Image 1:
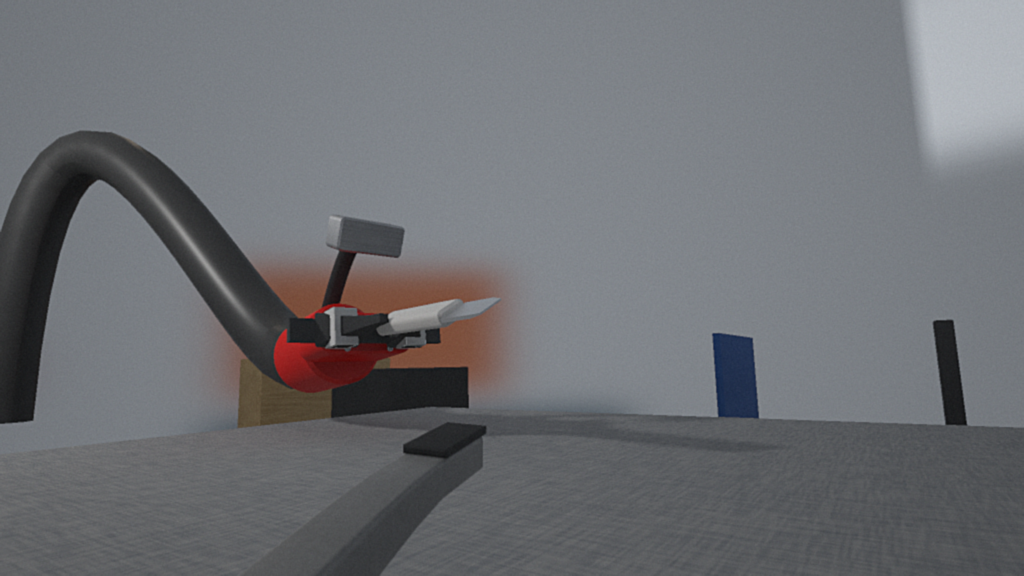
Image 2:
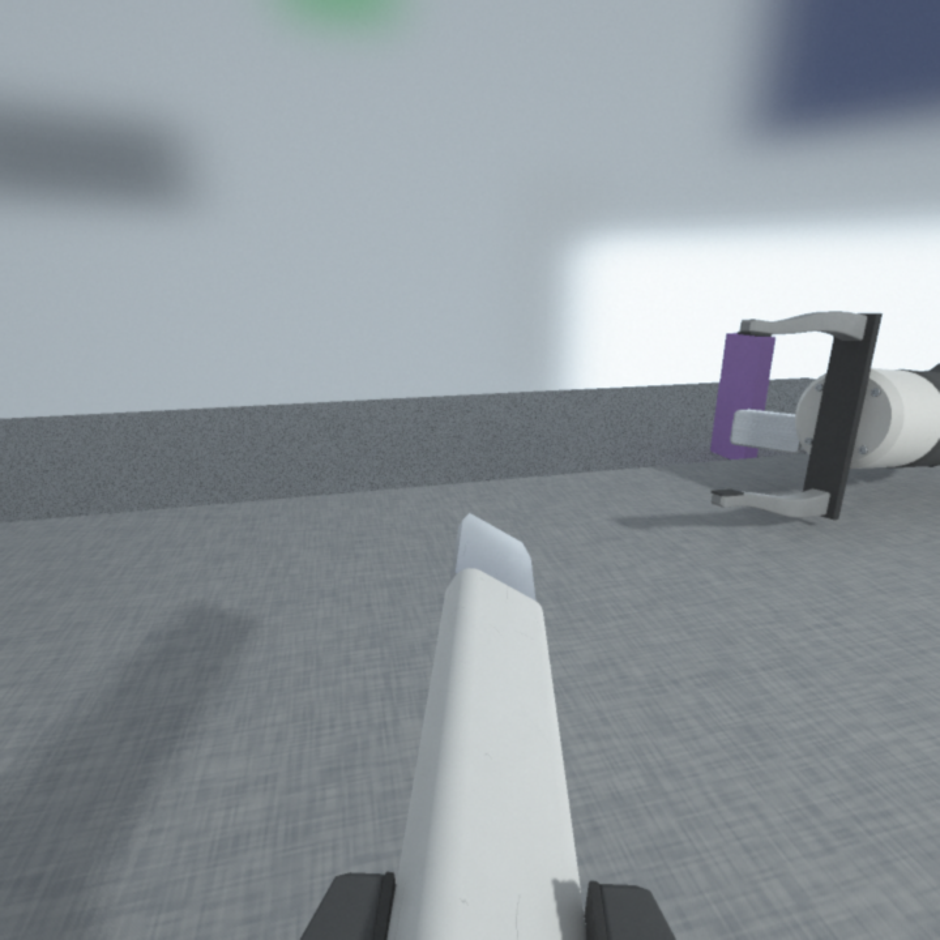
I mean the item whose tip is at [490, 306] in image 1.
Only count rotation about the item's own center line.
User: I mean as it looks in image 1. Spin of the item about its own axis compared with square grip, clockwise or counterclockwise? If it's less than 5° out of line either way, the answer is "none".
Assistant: Counterclockwise
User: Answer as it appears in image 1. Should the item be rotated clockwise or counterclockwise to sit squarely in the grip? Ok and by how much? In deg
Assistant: Clockwise, 31°
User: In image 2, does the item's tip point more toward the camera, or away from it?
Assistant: Away
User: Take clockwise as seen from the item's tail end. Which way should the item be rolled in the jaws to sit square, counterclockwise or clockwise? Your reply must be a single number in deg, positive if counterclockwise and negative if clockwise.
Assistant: 31
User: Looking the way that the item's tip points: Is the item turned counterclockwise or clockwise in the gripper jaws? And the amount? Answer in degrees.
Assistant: Clockwise, 31°
